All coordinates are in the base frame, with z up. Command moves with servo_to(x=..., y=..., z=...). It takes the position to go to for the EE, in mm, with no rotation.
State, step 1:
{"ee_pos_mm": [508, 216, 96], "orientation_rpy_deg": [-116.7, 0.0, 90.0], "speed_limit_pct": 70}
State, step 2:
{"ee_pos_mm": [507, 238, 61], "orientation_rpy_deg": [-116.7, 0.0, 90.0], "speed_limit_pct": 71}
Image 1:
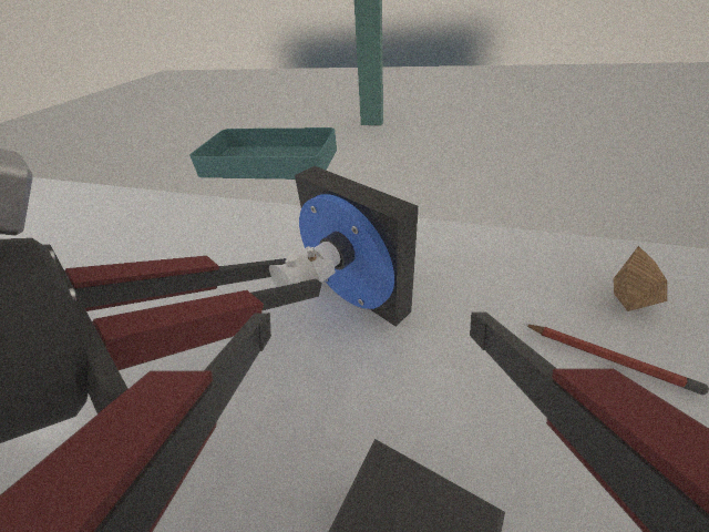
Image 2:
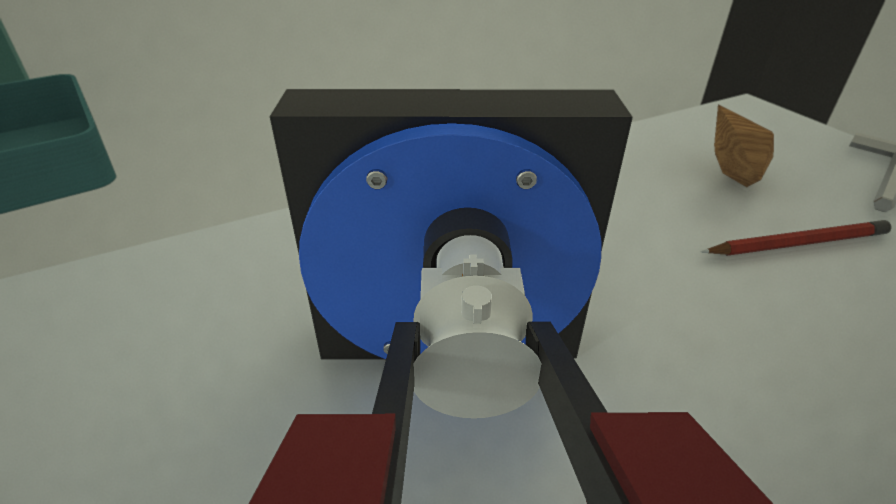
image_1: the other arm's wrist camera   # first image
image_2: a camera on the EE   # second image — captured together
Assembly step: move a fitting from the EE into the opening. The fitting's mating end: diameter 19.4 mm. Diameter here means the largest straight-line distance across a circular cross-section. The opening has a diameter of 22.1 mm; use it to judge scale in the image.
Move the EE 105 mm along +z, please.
servo_to(x=507, y=238, z=166)
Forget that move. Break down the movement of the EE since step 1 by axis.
[-1, 22, -35]
